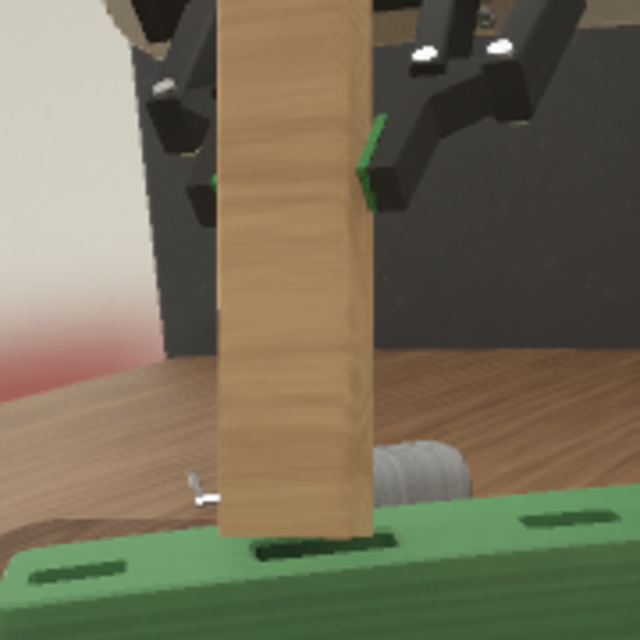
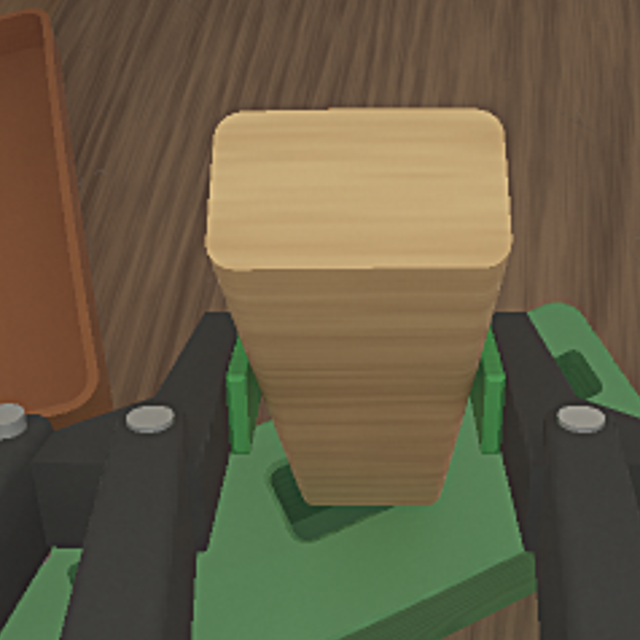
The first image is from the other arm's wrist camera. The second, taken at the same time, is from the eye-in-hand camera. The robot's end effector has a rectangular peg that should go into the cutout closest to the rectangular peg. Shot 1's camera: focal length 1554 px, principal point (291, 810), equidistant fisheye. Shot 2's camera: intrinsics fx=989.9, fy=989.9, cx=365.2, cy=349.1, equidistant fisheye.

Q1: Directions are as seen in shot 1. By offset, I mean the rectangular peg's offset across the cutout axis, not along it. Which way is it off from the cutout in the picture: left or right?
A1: Left
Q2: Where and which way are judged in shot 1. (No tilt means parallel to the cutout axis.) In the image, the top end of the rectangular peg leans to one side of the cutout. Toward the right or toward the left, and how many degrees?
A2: Toward the right, 5°
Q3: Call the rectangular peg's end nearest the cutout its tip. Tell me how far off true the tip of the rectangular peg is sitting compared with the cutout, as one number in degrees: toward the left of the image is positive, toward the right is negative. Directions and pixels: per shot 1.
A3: 5°
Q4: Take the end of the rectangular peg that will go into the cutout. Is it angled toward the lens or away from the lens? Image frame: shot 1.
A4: Toward the lens
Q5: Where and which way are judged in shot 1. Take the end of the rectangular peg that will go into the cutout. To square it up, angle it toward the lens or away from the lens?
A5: Away from the lens
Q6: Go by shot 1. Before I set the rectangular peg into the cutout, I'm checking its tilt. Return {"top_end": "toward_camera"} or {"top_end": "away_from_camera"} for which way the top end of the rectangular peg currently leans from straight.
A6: {"top_end": "away_from_camera"}
